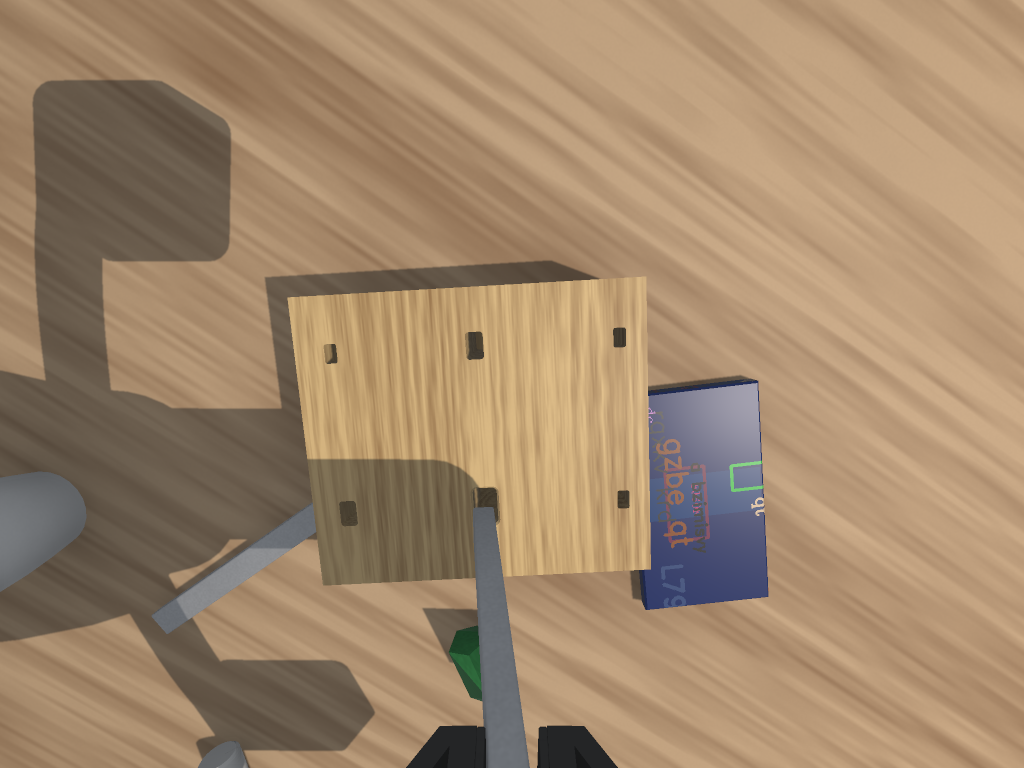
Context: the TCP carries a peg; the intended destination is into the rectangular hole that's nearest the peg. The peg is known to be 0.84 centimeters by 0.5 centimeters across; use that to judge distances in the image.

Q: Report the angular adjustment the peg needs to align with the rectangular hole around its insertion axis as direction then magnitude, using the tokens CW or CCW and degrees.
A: CCW 3
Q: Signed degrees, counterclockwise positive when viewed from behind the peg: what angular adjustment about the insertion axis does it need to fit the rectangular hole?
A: +3
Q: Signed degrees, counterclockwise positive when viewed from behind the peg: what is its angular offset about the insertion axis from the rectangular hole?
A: -3
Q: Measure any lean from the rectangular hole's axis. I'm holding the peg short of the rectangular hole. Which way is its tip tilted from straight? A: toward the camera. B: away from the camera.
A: A
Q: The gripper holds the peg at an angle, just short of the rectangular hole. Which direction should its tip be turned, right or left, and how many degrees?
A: Right, 7 degrees
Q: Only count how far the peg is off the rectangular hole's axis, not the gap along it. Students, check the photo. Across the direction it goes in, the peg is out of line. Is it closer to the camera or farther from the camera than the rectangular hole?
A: Farther
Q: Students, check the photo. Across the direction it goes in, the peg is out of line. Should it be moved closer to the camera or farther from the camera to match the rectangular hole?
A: Closer
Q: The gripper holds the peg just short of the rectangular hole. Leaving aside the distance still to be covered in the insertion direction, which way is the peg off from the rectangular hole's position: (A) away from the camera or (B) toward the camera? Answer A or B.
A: A
